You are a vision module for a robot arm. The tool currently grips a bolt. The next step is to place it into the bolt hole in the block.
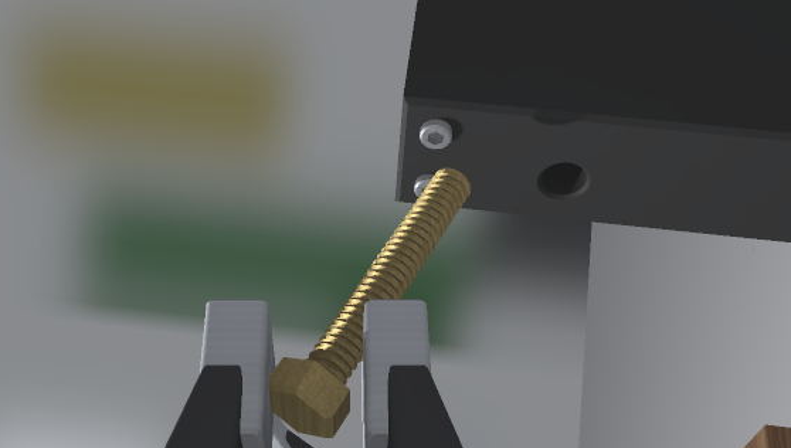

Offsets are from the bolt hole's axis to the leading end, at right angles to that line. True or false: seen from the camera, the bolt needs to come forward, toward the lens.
False
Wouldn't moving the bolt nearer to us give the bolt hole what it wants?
No
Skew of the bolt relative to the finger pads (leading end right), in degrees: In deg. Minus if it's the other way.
30
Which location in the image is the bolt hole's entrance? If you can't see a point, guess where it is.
(563, 181)
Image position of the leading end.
(453, 182)
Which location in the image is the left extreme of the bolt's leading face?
(435, 177)
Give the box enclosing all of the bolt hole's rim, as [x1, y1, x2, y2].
[540, 165, 586, 197]
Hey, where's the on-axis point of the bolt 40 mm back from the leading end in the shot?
(313, 390)
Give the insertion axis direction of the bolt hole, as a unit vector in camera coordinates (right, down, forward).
[0.14, -0.82, 0.56]
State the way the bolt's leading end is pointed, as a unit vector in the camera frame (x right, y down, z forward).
[0.49, -0.72, 0.49]
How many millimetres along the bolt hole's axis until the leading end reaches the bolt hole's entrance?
11 mm
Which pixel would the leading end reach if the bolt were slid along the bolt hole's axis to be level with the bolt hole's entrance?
(458, 130)
